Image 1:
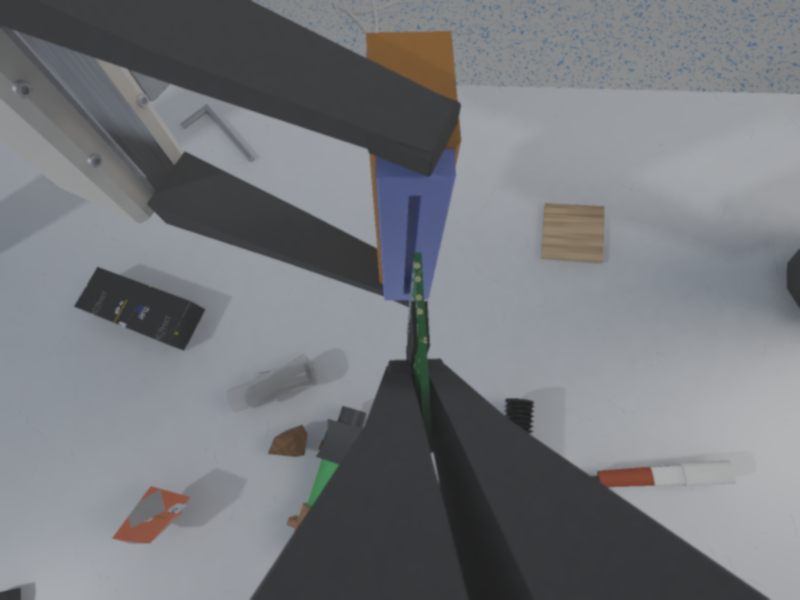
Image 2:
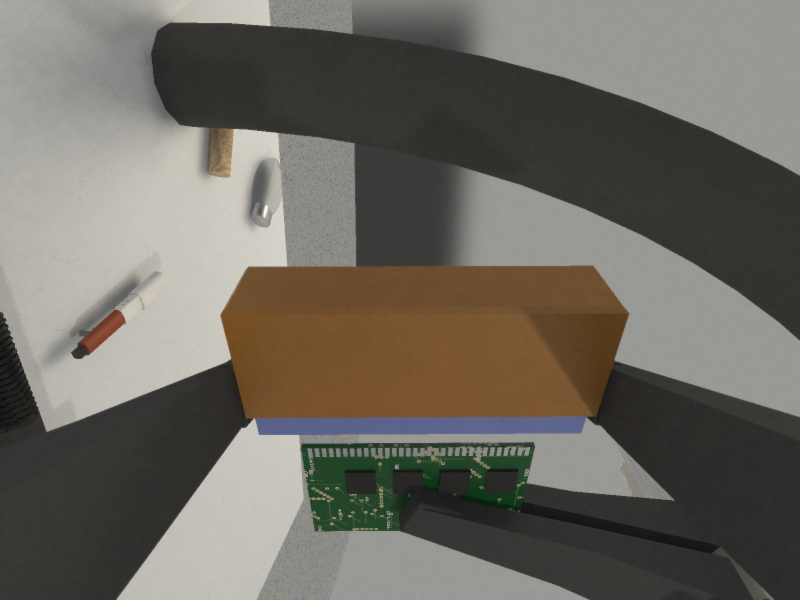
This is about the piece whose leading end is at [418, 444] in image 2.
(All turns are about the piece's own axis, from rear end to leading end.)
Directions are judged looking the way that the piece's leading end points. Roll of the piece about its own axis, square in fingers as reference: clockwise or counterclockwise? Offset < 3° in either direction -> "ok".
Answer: ok
